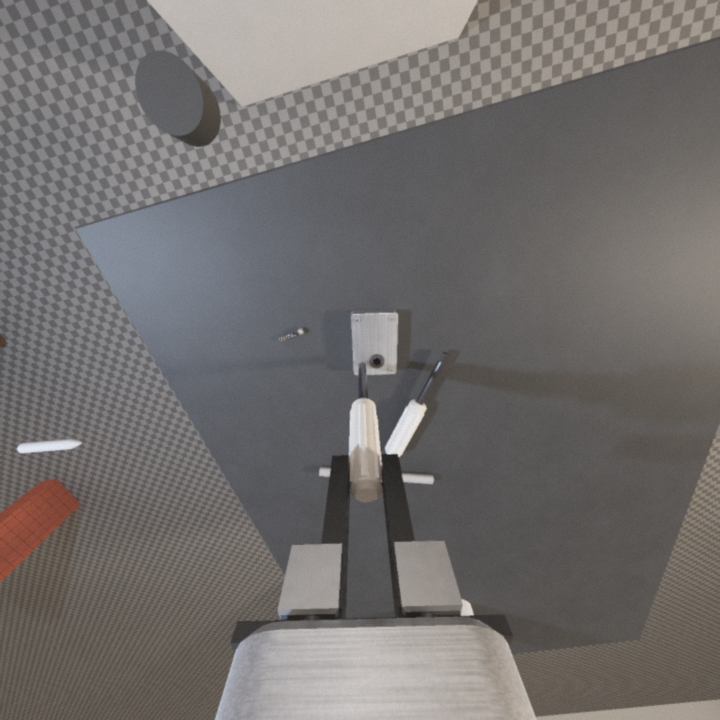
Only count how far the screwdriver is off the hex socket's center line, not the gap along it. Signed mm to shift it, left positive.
-14.3 mm
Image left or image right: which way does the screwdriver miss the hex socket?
Image left
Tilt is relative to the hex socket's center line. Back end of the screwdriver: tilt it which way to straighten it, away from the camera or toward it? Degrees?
Toward the camera, 6°
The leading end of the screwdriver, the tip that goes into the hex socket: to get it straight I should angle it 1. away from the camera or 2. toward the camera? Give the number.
1
